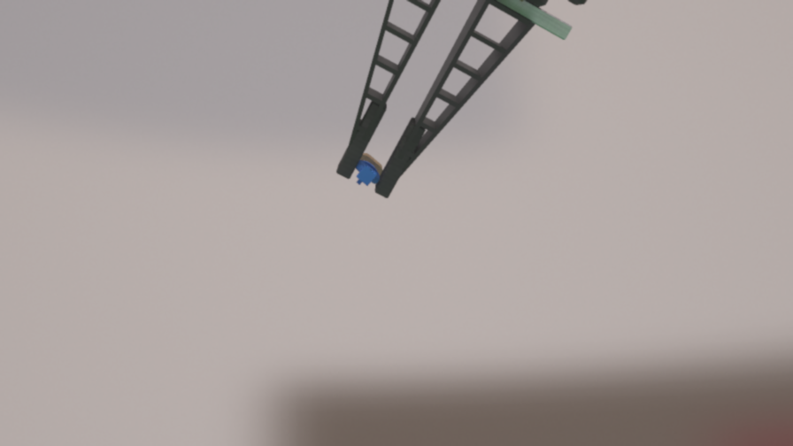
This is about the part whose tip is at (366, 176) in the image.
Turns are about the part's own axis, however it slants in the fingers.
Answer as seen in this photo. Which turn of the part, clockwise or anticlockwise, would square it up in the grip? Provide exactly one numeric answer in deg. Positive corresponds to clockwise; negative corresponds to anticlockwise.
-12.9

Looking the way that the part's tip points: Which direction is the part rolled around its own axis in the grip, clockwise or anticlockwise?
anticlockwise

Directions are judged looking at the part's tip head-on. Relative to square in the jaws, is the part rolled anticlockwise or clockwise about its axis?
clockwise

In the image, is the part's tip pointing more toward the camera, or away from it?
toward
